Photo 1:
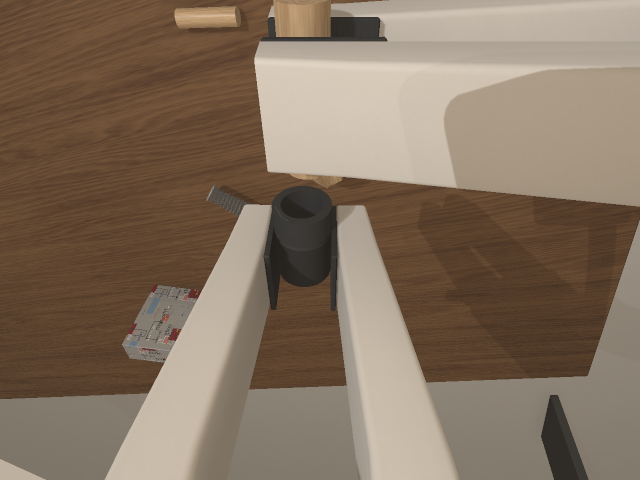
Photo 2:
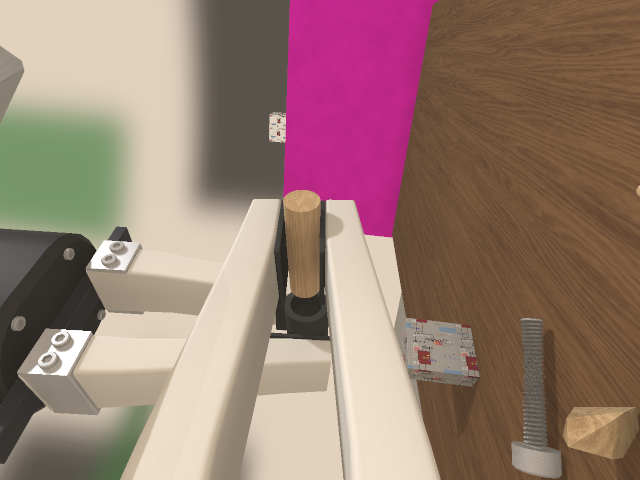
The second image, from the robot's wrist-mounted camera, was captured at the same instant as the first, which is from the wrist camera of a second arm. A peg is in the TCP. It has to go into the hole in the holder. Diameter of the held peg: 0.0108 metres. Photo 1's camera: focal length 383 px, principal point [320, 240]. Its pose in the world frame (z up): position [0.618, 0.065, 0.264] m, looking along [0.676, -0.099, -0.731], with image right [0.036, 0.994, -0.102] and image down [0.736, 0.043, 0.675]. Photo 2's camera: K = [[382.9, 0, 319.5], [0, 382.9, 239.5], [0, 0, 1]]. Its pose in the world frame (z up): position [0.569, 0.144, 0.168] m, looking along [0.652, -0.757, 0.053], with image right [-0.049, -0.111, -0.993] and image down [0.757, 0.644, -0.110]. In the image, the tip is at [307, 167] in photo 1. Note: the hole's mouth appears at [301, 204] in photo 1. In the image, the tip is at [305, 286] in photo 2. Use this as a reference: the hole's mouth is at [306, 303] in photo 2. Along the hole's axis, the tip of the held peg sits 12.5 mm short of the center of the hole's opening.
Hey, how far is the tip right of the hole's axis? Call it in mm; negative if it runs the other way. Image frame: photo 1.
1.9
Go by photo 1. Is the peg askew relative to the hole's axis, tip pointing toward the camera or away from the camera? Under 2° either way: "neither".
neither
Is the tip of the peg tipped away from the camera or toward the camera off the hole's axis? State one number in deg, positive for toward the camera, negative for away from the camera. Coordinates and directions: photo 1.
0
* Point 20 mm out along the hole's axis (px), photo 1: [298, 141]
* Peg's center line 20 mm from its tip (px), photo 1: [305, 90]
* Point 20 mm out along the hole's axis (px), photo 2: [305, 267]
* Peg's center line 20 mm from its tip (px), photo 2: [303, 245]
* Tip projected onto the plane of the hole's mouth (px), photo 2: [306, 307]
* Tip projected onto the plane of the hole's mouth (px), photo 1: [308, 204]
